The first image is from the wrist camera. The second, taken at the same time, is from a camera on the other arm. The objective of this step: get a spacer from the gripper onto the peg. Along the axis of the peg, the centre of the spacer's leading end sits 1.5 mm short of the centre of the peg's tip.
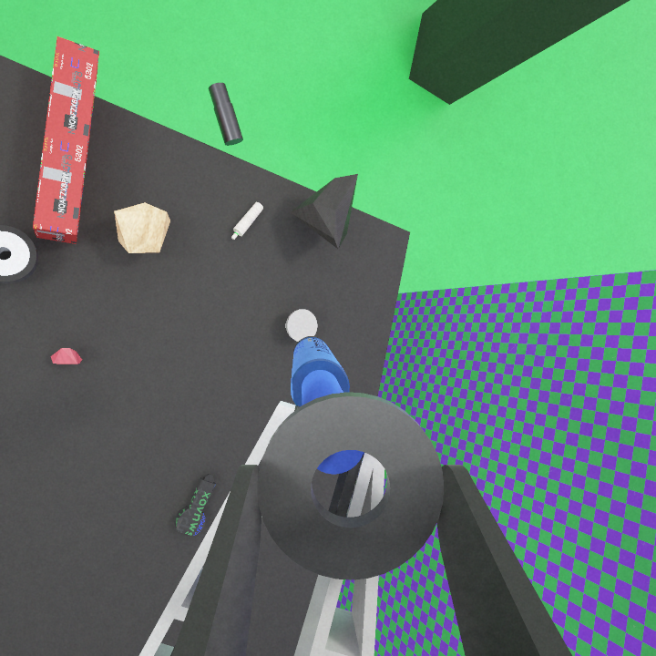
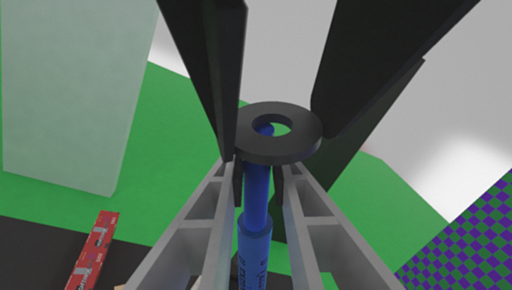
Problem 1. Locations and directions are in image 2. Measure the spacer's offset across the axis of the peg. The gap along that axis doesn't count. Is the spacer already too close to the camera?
Yes
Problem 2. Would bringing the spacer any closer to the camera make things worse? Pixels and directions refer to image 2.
Yes
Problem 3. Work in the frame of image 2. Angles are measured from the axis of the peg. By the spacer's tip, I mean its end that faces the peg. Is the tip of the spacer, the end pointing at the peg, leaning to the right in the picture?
Yes
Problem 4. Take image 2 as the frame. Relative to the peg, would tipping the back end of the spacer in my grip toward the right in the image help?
Yes
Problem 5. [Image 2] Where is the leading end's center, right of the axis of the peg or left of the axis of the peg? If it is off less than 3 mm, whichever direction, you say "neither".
right
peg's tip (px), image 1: (334, 443)
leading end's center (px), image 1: (349, 480)
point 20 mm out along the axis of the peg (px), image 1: (344, 480)
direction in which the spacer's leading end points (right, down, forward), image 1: [0.00, -0.05, 1.00]
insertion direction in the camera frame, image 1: [-0.06, -0.04, 1.00]
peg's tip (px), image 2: (258, 128)
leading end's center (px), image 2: (272, 133)
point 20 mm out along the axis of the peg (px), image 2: (260, 80)
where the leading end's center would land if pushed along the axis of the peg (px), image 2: (271, 137)
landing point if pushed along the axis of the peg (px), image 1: (348, 477)
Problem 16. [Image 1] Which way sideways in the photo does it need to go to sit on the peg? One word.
left
